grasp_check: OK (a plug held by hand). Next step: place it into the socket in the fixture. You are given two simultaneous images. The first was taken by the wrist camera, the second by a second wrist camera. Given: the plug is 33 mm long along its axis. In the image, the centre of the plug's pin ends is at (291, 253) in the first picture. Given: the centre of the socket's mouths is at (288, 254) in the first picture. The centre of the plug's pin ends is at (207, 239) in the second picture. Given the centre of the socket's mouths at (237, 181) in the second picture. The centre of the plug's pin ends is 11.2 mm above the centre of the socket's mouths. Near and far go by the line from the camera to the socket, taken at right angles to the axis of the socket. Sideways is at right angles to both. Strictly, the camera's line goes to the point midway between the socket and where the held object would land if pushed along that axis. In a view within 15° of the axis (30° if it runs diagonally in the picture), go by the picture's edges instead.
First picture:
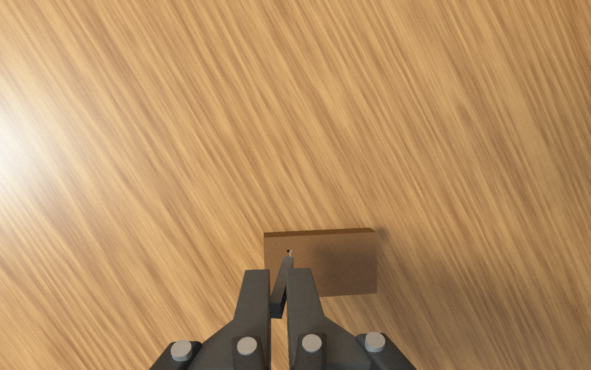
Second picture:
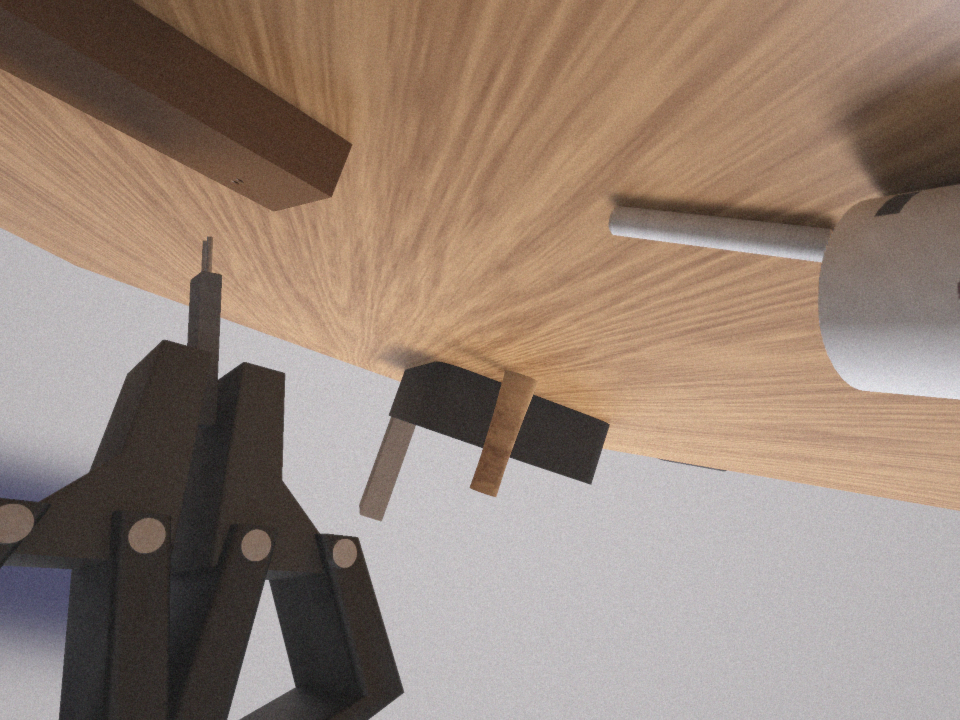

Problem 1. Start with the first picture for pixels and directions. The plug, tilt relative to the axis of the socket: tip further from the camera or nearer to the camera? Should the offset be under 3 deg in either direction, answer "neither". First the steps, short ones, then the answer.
Tip at (291, 253)
30 mm back along its center line: (277, 303)
If it were straight, that would be at (302, 281)
The difference has a component of 12.9 px further from the camera
At about 3.17 px/mm, that's 12.9 / 3.17 = 4.1 mm
Its tail end leans asin(4.1 / 30) = 8° that way, so its tip points nearer to the camera
Answer: Nearer
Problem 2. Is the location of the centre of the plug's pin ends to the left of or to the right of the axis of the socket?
Right
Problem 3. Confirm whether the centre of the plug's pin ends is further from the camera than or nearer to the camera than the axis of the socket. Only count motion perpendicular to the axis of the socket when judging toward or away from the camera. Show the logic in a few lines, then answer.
The first picture: tip at (291, 253), socket at (288, 254)
The second picture: tip at (207, 239), socket at (237, 181)
Let g be the gap along the axis, d the offset away from the first picture's camera, and s the offset to the right in the first picture
s ≈ 1.2 mm
In the first picture it looks 0.4 mm out along the axis: 0.29 g + 0.96 d - 0.01 s = 0.4
In the second picture it looks 11.6 mm out along the axis: 0.97 g - 0.25 d + 0.03 s = 11.6
Solving: g = 11.2 mm, d = -2.9 mm
Answer: Nearer
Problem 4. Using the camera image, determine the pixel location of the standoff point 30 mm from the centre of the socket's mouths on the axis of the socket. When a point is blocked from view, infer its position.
(297, 279)
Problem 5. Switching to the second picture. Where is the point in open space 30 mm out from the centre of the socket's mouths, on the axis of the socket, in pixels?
(171, 339)
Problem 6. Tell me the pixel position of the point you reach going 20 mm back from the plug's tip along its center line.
(202, 349)
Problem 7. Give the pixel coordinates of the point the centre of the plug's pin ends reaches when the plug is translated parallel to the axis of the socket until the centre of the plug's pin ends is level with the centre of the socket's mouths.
(231, 183)
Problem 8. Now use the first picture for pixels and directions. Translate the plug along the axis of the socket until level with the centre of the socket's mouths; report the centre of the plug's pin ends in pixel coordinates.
(288, 246)
